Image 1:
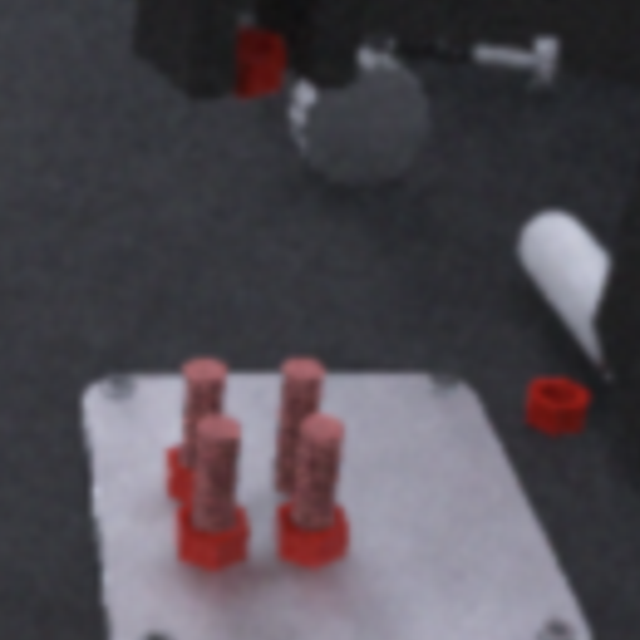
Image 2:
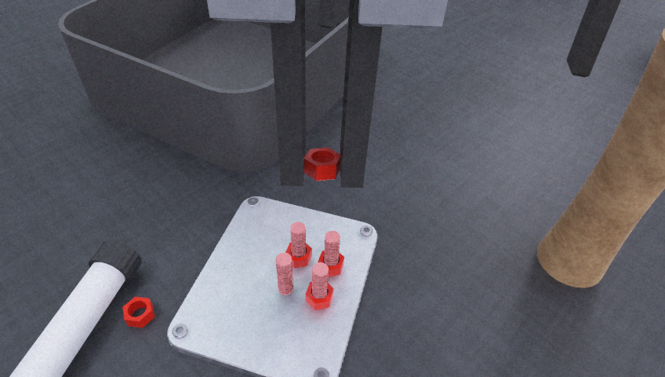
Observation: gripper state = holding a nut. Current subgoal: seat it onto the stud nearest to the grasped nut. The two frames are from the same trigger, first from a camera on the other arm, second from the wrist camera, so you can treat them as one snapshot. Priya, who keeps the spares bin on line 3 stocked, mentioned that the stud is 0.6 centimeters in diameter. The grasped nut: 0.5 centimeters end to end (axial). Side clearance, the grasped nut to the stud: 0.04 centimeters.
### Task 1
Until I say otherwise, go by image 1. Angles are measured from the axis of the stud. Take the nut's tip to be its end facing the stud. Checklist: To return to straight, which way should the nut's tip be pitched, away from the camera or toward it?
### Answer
The tip should be pitched 11° toward the camera.

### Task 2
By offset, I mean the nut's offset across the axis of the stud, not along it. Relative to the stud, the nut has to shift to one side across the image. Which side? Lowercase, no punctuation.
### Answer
left

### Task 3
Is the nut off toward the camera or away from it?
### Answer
toward

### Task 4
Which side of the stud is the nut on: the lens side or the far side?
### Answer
the lens side

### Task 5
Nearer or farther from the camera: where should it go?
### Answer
farther
